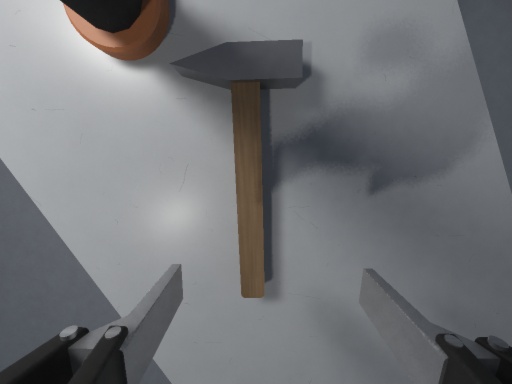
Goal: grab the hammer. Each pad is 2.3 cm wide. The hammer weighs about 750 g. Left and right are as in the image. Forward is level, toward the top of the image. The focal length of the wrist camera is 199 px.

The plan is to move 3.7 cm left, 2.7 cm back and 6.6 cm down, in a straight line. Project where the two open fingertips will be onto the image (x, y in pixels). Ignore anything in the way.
(171, 262) and (283, 264)

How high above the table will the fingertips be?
5.5 cm

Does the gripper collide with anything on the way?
No.
